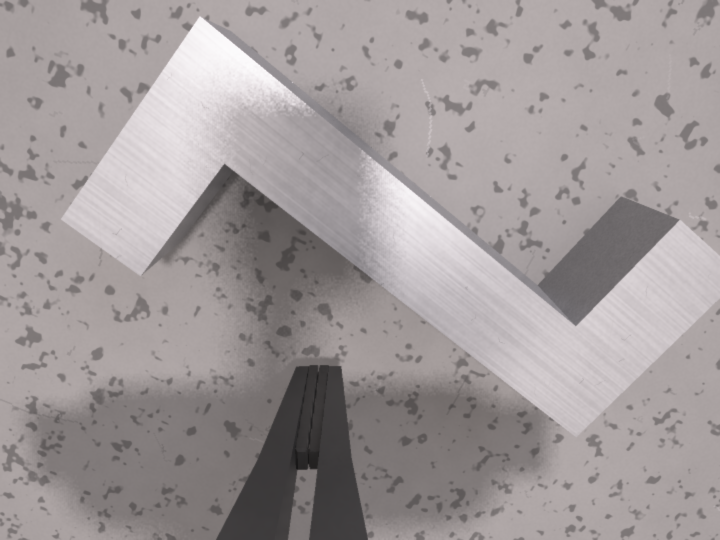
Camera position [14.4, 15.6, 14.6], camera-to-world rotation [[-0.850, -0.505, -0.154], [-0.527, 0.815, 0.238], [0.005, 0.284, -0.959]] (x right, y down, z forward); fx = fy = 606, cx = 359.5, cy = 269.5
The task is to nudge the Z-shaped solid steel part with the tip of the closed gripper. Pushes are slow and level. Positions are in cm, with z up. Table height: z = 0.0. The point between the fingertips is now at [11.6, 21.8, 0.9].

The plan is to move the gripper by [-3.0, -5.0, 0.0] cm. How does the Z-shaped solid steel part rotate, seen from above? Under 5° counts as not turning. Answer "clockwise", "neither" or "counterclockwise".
counterclockwise

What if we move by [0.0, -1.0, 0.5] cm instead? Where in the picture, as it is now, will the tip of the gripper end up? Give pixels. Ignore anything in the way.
[339, 349]
